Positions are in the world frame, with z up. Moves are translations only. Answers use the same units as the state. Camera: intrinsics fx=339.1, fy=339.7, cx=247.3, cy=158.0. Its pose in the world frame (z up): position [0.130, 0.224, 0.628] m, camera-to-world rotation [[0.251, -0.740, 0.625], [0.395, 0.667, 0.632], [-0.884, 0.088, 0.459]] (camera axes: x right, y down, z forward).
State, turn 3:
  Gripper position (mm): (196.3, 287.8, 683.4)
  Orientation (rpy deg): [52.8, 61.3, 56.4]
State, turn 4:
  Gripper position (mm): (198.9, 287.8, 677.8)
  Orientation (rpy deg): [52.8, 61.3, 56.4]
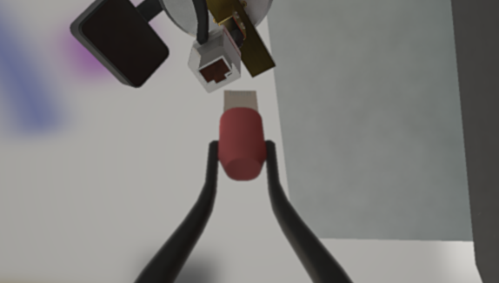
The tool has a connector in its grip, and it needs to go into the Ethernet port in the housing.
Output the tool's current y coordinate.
287.8

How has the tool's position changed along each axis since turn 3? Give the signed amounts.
(2.6, 0.0, -5.6)

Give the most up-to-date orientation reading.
[52.8, 61.3, 56.4]
